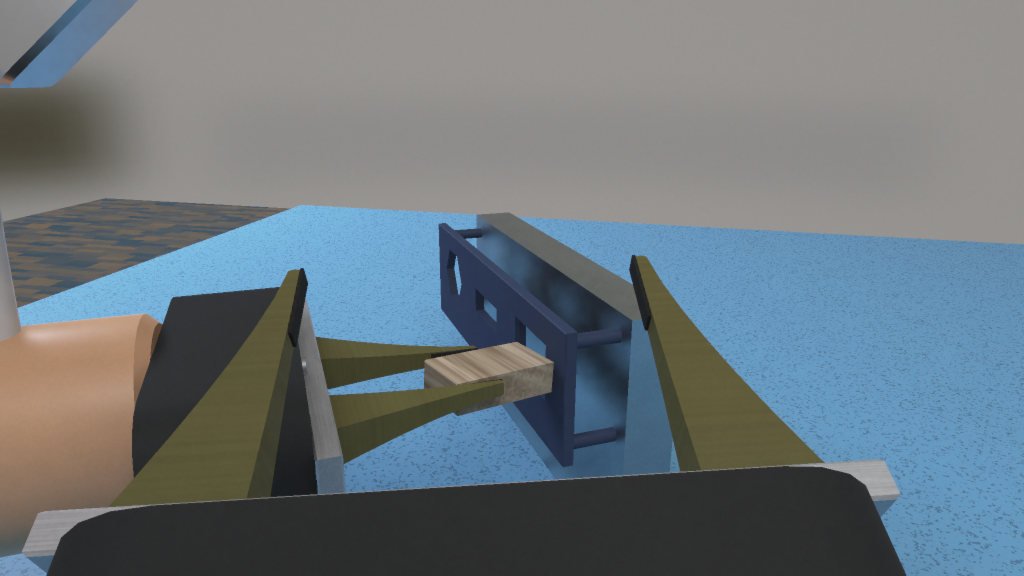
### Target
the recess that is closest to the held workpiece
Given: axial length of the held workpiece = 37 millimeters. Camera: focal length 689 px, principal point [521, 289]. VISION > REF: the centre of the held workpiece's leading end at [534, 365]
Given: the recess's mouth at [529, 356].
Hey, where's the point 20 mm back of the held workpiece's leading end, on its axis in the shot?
[485, 377]

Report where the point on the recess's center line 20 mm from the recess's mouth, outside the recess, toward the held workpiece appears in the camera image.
[476, 363]

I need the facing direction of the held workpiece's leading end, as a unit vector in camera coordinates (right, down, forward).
[0.81, -0.12, 0.58]

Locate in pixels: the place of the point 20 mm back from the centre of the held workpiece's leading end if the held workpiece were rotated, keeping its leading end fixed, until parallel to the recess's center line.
[478, 374]

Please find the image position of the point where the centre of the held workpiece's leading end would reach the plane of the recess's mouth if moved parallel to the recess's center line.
[543, 364]

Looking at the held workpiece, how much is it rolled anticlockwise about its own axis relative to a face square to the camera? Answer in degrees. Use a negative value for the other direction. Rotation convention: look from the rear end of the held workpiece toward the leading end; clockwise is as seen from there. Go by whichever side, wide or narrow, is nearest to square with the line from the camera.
-28.0

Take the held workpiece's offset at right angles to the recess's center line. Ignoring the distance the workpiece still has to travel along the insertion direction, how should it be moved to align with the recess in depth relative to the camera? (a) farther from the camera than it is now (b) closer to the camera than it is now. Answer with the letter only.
a

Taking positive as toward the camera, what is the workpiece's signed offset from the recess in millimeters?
+13.1 mm

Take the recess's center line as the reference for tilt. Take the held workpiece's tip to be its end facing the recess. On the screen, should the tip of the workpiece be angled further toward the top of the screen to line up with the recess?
No

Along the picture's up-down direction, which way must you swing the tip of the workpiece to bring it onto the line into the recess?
Downward

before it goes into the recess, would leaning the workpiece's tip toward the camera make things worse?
no

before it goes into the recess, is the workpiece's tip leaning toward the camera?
no

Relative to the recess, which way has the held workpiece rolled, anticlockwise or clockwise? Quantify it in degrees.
0.0°

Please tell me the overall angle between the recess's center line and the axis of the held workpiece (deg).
16.2
